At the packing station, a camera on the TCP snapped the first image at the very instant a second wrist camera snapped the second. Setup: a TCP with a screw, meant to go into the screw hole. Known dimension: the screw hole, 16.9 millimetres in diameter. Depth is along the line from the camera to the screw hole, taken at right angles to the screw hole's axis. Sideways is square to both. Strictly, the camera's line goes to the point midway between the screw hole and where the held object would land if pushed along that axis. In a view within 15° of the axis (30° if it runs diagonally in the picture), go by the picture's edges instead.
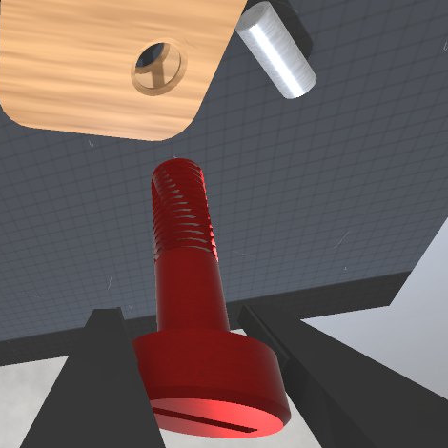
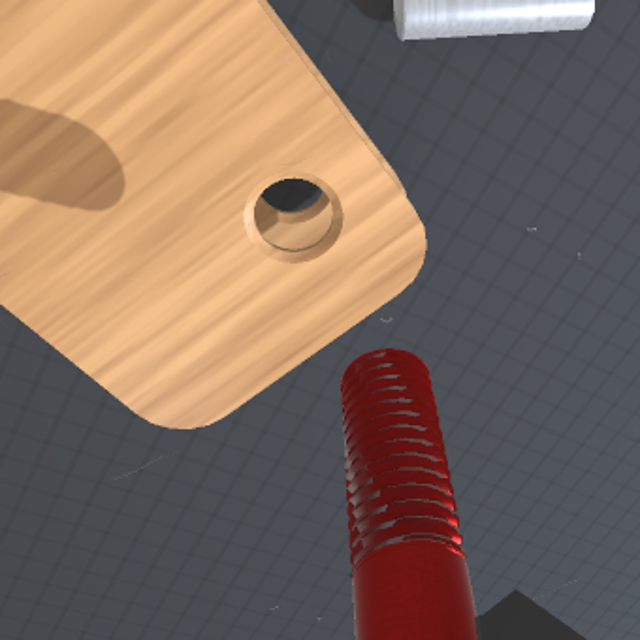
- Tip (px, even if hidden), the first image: (176, 176)
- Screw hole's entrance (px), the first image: (158, 68)
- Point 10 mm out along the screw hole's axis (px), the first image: (165, 78)
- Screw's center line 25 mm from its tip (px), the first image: (182, 234)
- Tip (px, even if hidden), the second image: (385, 378)
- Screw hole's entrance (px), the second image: (294, 218)
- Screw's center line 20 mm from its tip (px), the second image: (397, 475)
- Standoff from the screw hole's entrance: 40.5 mm
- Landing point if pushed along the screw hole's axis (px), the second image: (358, 276)
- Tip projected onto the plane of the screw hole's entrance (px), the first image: (147, 118)

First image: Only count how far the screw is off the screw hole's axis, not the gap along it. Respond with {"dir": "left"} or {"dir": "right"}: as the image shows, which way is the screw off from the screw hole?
{"dir": "left"}

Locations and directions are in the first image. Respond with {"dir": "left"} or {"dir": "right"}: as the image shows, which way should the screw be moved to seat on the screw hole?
{"dir": "right"}

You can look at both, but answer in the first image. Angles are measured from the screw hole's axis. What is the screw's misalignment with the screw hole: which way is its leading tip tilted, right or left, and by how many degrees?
Right, 12 degrees

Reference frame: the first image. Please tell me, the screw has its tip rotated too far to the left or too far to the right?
Too far to the right.

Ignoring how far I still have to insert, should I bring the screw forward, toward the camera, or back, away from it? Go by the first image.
I should bring it forward.

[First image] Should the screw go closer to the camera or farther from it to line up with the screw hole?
Closer
